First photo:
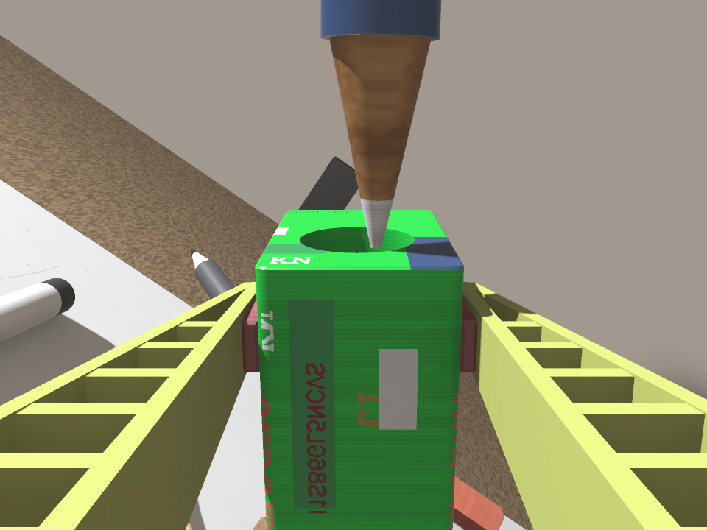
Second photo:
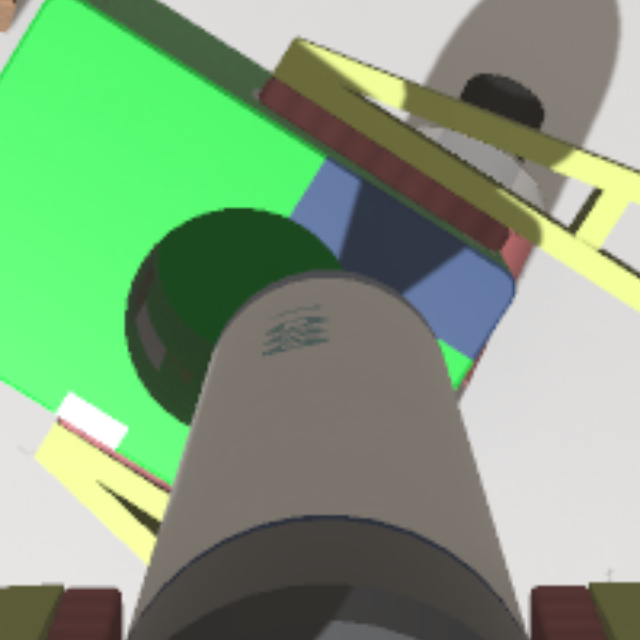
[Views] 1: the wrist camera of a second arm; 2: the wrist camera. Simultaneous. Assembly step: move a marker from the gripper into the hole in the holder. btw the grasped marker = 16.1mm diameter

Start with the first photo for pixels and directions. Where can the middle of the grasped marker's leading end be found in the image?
(376, 247)

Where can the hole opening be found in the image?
(357, 238)

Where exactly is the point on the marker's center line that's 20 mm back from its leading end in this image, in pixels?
(378, 107)

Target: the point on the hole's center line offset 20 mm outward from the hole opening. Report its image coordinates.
(356, 106)

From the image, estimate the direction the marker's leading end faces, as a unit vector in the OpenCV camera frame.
[-0.01, 0.97, 0.25]

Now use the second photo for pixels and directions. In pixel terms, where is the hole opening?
(241, 324)

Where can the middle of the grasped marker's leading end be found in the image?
(327, 335)

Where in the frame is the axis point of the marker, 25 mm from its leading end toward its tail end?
(327, 381)

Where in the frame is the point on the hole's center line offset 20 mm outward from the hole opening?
(232, 363)

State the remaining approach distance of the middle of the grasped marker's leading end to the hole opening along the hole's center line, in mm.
0 mm

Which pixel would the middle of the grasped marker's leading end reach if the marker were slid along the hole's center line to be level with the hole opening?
(327, 335)

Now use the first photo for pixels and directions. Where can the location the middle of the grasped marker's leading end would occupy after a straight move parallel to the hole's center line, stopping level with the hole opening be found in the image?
(376, 248)

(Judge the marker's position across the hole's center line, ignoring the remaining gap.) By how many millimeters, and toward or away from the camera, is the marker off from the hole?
6 mm toward the camera.

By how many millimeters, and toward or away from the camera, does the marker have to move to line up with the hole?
6 mm away from the camera.

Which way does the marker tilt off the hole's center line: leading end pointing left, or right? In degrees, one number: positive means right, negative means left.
-1

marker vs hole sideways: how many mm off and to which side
3 mm, right

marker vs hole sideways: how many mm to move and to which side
3 mm, left
